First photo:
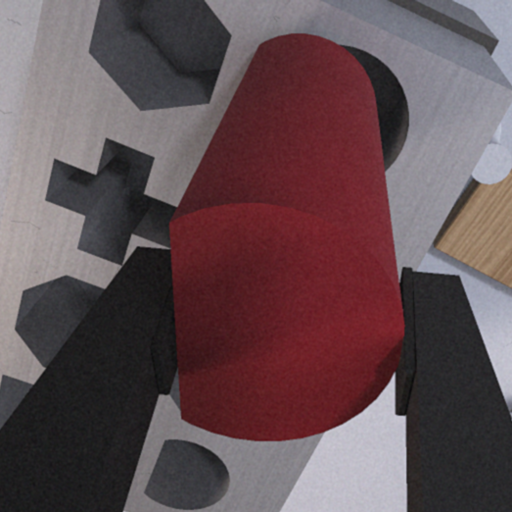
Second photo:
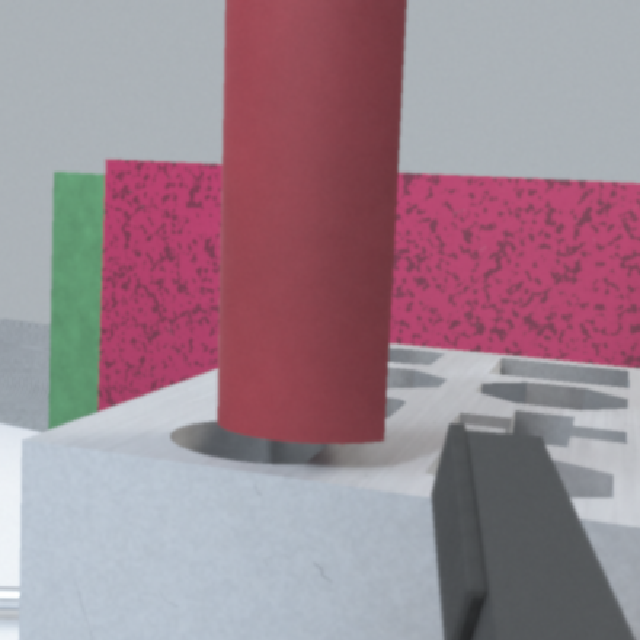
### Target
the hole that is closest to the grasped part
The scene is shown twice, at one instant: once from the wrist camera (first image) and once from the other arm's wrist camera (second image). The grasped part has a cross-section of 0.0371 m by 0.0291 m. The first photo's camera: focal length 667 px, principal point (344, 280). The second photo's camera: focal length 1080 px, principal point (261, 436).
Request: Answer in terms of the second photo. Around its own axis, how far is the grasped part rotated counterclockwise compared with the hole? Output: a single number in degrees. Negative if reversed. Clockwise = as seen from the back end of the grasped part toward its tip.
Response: 18.7

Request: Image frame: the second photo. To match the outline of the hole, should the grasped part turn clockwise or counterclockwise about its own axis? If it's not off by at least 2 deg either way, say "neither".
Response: clockwise

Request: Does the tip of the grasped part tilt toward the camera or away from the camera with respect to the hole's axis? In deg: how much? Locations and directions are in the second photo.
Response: toward, 0.9 deg

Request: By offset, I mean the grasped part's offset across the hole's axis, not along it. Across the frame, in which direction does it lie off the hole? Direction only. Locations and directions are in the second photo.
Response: right

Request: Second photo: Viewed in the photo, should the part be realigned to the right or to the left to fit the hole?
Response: Left

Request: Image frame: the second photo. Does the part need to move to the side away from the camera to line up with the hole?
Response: Yes

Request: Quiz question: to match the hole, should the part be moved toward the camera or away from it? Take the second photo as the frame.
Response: Away from it

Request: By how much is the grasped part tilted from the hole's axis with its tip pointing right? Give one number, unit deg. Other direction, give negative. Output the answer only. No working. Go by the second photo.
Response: 2.0
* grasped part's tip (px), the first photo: (301, 112)
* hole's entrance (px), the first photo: (335, 121)
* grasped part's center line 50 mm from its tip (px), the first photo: (285, 196)
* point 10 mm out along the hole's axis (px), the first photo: (333, 133)
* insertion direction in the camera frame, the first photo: [0.04, -0.50, 0.86]
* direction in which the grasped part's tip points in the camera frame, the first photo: [0.00, -0.52, 0.85]
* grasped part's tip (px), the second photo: (317, 423)
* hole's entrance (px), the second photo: (269, 440)
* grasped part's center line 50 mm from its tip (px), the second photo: (328, 143)
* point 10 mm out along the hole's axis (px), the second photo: (272, 388)
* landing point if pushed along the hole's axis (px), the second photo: (315, 446)
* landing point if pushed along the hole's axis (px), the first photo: (302, 107)
